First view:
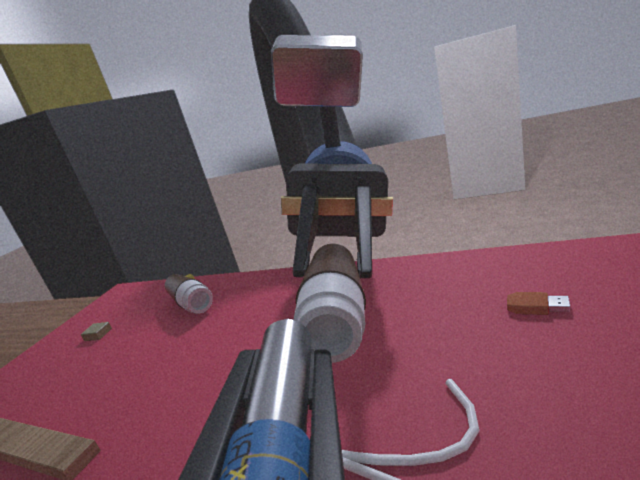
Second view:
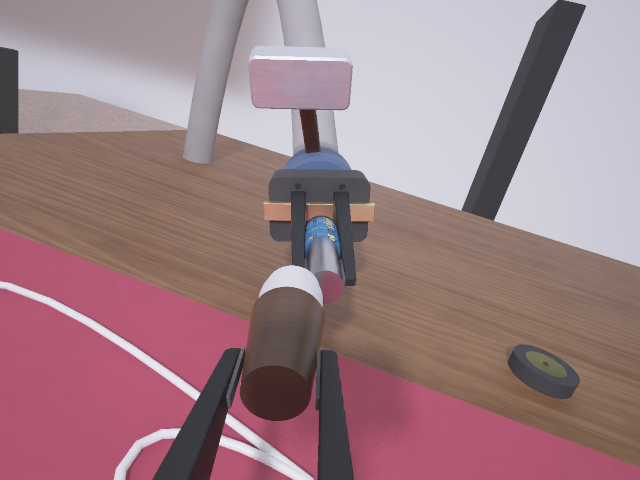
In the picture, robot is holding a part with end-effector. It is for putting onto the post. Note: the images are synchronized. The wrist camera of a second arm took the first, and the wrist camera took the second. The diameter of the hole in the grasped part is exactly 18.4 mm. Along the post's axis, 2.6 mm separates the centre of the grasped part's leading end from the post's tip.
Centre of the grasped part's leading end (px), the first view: (328, 335)
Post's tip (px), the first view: (287, 340)
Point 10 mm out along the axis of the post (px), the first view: (289, 324)
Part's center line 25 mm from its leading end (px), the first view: (330, 302)
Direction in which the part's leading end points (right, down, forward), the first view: [-0.04, 0.36, -0.93]
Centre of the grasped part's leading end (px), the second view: (292, 289)
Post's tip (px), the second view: (325, 287)
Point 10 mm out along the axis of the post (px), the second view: (325, 297)
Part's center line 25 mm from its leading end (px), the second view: (287, 319)
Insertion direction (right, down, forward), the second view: [-0.04, -0.36, 0.93]
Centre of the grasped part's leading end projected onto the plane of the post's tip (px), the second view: (293, 287)
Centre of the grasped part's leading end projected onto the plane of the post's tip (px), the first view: (328, 339)

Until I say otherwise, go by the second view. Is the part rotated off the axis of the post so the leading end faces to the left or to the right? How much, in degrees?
Right, 2 degrees

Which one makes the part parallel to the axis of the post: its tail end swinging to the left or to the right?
Right

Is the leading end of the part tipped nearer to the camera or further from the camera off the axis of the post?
Nearer
